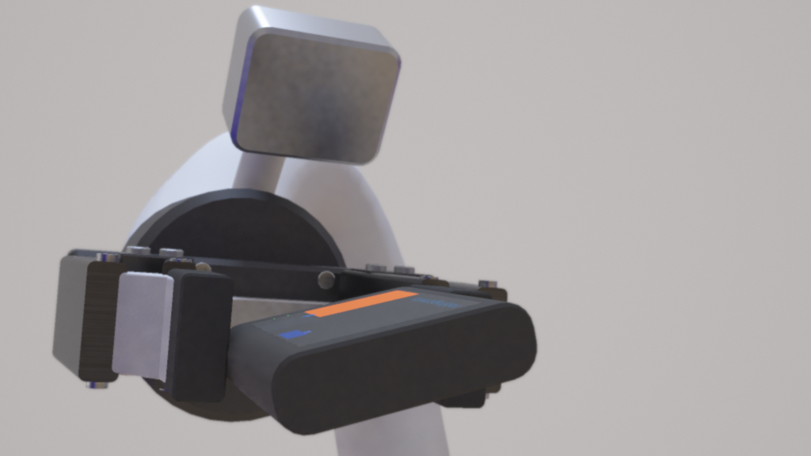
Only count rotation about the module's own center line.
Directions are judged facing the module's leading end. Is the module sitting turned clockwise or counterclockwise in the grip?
counterclockwise
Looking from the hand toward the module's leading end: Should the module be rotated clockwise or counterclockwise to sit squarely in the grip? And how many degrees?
16° counterclockwise
